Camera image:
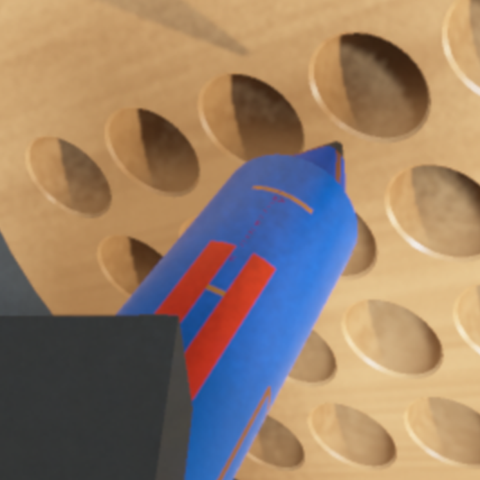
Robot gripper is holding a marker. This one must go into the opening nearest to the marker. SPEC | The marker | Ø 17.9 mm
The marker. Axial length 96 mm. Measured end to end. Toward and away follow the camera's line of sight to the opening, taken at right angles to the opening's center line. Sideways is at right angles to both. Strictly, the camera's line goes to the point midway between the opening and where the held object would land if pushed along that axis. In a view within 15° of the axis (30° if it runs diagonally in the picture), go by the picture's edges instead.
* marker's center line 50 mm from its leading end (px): (199, 352)
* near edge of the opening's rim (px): (396, 49)
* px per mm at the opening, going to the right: 6.7
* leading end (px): (337, 146)
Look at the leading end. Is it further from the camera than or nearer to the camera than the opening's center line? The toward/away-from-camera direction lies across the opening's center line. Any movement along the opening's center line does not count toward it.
further
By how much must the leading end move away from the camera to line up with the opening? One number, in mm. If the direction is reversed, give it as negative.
-2.4
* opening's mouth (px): (368, 89)
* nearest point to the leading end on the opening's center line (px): (337, 132)
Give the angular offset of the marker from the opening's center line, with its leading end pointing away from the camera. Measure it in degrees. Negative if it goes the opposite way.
15
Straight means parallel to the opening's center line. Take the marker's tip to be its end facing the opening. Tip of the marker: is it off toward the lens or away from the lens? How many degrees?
Away from the lens, 15°
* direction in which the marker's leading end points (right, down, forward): [0.29, -0.42, 0.86]
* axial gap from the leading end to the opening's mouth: 11.3 mm
